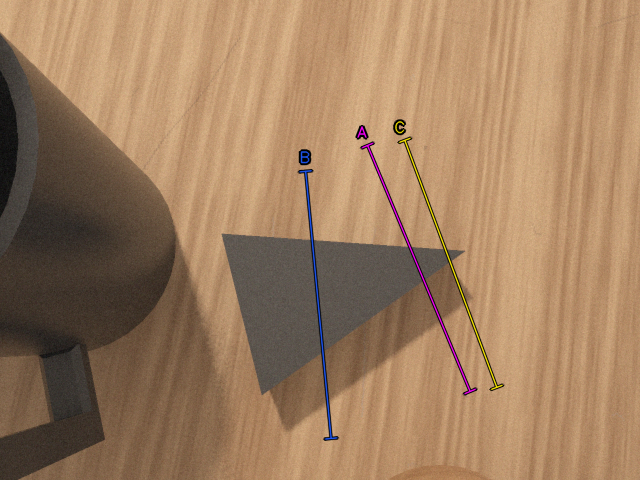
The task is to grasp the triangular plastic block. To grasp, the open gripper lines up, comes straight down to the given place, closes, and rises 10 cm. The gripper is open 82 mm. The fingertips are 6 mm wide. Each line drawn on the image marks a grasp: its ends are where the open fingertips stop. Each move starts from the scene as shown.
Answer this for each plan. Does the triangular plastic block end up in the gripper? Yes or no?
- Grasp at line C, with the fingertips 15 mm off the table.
Yes
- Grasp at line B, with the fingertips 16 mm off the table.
Yes
